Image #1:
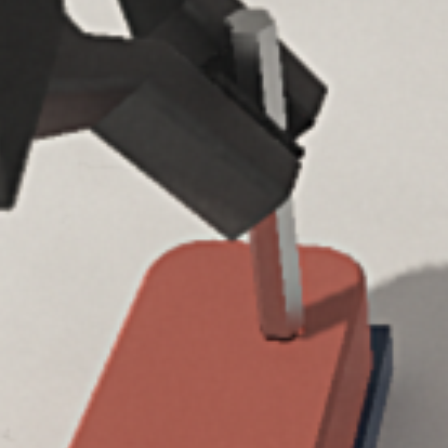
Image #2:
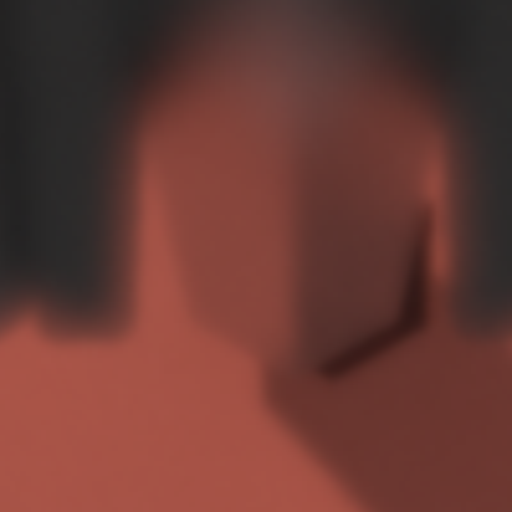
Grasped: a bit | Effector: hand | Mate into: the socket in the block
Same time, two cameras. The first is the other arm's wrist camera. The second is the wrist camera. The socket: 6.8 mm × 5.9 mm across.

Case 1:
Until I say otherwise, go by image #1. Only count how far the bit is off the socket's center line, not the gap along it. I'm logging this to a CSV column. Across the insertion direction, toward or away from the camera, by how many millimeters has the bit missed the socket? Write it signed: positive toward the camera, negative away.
1.1
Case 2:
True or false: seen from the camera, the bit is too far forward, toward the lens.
True
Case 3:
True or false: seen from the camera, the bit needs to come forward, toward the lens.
False
